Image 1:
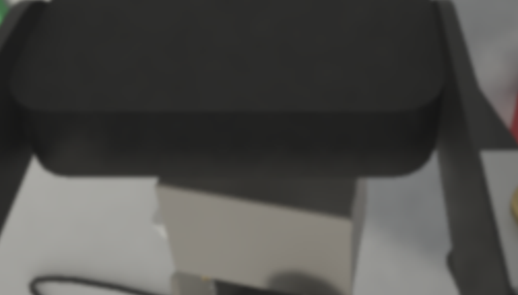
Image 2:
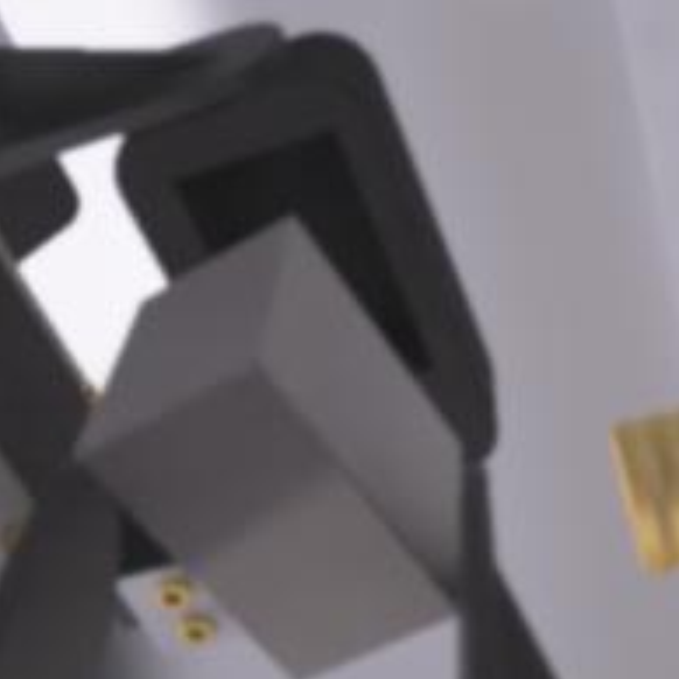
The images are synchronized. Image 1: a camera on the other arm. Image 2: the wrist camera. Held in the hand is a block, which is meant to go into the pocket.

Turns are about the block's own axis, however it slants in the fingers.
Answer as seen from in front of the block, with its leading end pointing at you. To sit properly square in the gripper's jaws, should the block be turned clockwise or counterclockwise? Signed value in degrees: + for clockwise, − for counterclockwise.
-31.5

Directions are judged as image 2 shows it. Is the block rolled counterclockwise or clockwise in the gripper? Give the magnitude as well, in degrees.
Counterclockwise, 31.5°

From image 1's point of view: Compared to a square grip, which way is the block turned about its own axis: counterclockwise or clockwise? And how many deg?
Clockwise, 31.5°
